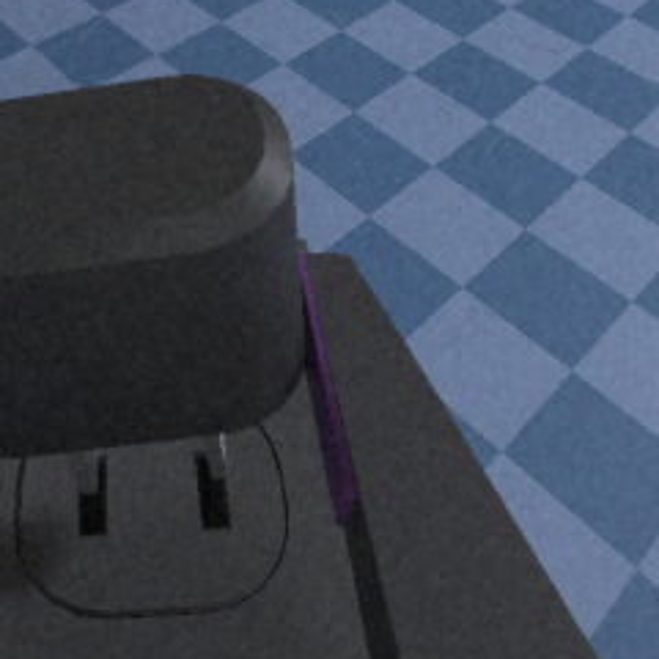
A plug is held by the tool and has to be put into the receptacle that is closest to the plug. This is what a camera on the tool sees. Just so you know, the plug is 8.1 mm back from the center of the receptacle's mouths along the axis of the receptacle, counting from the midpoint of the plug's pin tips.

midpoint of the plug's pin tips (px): [153, 455]
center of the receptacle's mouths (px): [151, 492]
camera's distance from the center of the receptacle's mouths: 9.9 cm
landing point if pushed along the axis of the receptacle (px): [151, 491]

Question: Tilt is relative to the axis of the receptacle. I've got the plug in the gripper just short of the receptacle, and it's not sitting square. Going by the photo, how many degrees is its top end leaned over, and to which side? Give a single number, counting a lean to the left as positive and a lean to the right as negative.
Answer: 10.2°

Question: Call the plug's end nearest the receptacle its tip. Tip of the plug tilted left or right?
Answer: Right

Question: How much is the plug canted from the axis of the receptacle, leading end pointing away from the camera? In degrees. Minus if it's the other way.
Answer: 1.0
